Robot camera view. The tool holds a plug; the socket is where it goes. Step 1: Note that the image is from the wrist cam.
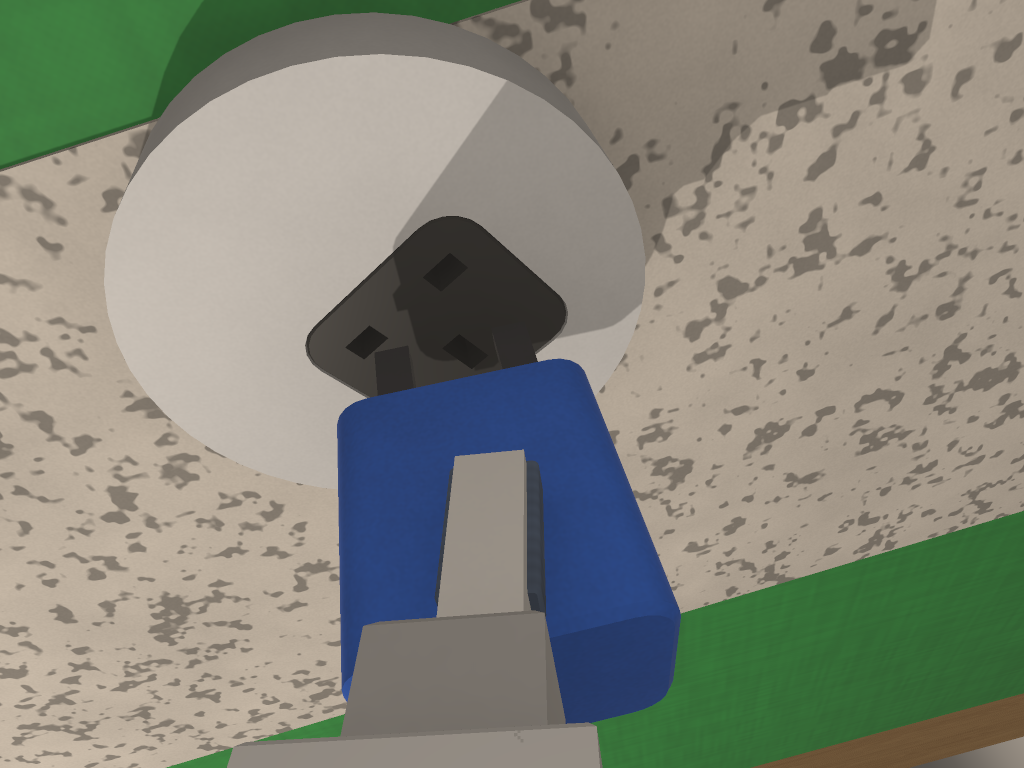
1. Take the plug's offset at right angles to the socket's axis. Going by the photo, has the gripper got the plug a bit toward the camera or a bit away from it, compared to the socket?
A bit away from the camera, 5.1 mm.
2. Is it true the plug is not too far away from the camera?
No
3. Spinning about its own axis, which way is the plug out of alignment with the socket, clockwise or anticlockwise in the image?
It's out clockwise.
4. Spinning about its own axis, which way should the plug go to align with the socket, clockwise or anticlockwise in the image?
It should go anticlockwise.
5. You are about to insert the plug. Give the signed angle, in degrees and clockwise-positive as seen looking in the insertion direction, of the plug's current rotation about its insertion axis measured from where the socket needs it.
+34.8°
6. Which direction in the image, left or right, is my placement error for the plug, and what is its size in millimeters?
Right, 2.1 mm
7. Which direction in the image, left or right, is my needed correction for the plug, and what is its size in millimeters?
Left, 2.1 mm
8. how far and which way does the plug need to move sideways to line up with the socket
2.1 mm left
